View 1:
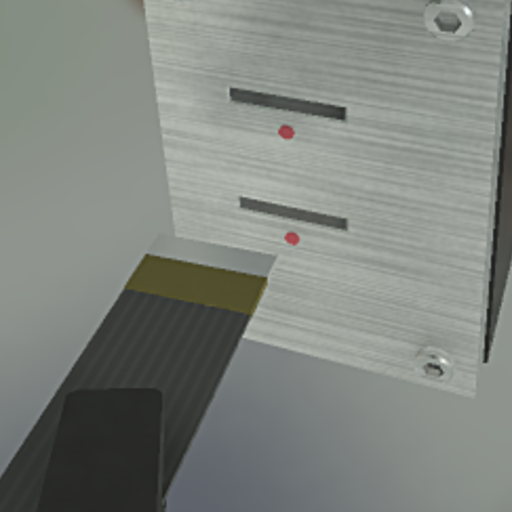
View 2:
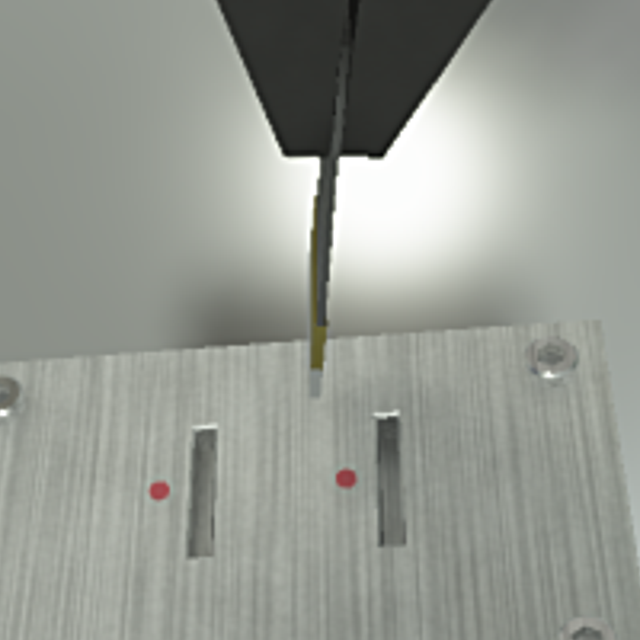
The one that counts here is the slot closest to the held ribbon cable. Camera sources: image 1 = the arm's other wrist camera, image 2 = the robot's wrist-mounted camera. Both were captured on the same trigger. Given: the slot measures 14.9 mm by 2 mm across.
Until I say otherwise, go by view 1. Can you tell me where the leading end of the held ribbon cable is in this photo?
[217, 247]

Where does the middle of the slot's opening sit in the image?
[285, 105]

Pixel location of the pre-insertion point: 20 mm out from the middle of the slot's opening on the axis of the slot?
[225, 212]

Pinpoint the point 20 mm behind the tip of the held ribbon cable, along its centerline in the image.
[149, 368]

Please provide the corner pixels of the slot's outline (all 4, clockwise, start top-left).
[228, 88], [343, 108], [344, 122], [229, 101]

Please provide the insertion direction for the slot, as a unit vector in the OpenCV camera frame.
[0.38, -0.52, 0.76]

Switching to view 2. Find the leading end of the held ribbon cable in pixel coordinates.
[314, 331]

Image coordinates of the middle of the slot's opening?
[389, 476]

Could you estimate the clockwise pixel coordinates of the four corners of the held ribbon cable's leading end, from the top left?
[308, 269], [319, 269], [320, 398], [308, 397]

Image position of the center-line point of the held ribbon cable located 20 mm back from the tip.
[327, 176]

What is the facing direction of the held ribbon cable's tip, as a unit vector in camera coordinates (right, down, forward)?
[-0.04, 0.60, 0.80]

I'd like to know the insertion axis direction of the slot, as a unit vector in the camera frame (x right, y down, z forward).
[0.12, 0.65, 0.75]

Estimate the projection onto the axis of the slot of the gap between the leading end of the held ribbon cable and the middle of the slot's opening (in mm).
21 mm

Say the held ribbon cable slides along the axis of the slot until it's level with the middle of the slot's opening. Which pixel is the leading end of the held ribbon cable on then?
[337, 470]

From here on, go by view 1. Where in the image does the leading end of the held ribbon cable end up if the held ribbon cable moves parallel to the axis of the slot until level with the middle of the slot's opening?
[278, 135]

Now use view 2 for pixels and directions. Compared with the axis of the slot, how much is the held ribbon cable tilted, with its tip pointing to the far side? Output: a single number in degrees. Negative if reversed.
4.4

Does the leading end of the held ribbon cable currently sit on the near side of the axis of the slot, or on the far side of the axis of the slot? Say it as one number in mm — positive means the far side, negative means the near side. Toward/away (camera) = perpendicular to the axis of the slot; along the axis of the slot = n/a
2

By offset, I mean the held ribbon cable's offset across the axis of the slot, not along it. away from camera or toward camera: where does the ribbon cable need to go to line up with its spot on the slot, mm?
toward camera, 2 mm

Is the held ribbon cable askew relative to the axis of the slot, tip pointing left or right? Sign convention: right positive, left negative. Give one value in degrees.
-8.6

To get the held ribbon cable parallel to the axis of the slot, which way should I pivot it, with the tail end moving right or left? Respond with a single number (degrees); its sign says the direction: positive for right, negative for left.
-8.6

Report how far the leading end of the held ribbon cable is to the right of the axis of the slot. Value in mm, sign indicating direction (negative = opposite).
-5

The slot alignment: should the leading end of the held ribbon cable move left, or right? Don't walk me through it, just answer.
Right
